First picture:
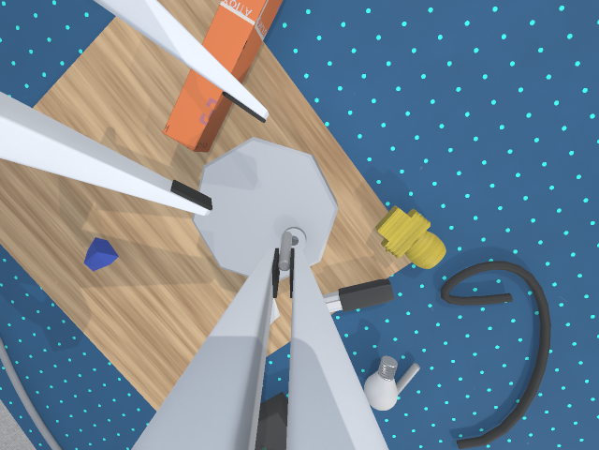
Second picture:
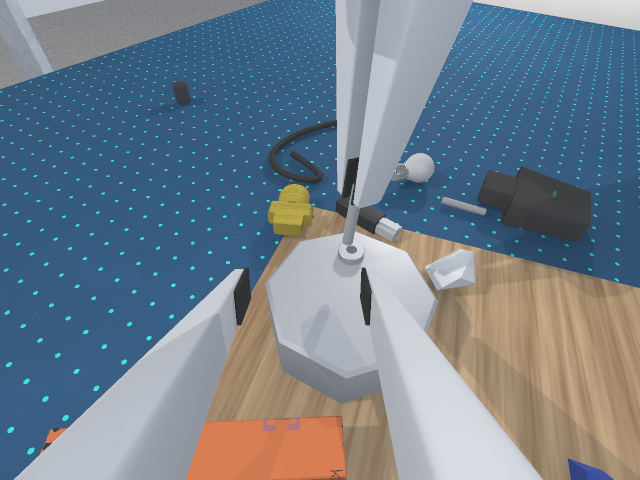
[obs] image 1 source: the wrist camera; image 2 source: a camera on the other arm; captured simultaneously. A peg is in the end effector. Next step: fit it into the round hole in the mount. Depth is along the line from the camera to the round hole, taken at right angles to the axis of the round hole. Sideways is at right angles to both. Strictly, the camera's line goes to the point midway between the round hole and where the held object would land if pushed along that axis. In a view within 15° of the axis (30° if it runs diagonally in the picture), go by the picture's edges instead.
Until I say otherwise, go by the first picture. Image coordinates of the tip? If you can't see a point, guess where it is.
(287, 235)

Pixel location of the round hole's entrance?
(293, 240)

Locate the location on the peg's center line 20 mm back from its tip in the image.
(285, 251)

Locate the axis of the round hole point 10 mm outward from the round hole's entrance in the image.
(291, 245)

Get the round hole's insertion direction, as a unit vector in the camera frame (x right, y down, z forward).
[0.09, -0.21, 0.97]

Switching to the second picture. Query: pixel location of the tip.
(347, 243)

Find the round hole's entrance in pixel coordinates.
(351, 249)

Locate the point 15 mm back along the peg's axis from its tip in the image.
(351, 219)

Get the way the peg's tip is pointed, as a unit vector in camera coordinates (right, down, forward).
[-0.11, 0.79, 0.61]

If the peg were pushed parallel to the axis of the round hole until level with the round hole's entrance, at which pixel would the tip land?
(345, 256)

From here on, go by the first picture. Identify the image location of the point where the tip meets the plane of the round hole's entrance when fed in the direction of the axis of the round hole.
(289, 230)

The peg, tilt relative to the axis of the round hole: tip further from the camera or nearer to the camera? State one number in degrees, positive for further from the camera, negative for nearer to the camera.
-6

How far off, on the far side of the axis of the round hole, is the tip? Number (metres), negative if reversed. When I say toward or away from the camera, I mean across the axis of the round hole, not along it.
-0.0044

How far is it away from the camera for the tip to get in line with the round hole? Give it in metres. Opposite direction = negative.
0.0044
